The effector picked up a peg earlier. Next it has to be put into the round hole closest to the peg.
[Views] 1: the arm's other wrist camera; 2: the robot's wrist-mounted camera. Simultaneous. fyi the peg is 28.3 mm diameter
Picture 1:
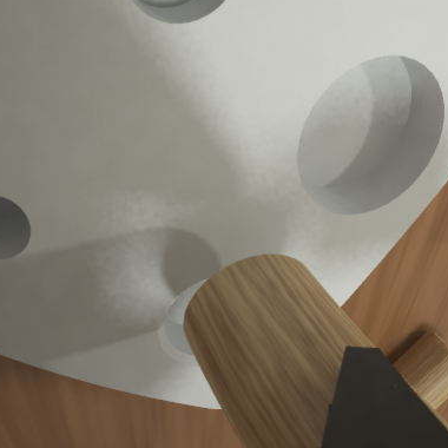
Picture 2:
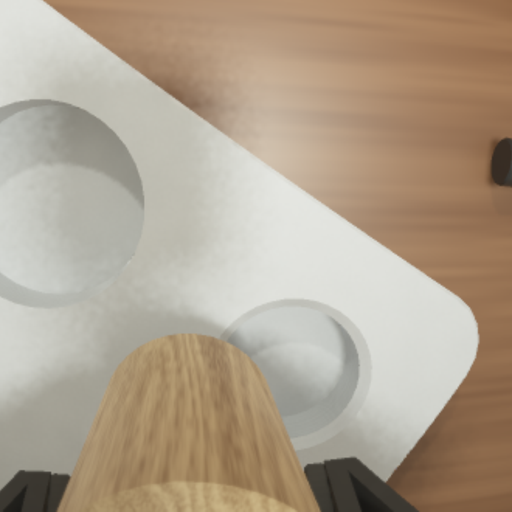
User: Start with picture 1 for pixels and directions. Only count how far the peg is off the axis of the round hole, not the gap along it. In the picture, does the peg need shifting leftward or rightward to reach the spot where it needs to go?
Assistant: It needs shifting leftward.

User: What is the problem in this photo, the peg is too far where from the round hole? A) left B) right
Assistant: B

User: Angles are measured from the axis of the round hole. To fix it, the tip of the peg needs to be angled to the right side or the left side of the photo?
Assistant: It needs to be angled to the right side.

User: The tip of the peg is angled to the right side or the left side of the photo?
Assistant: It is angled to the left side.

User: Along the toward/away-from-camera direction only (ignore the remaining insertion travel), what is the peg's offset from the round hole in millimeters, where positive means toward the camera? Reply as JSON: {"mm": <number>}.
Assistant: {"mm": 18.3}

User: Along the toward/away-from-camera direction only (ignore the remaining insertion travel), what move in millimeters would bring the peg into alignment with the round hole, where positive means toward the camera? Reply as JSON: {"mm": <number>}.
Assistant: {"mm": -18.3}
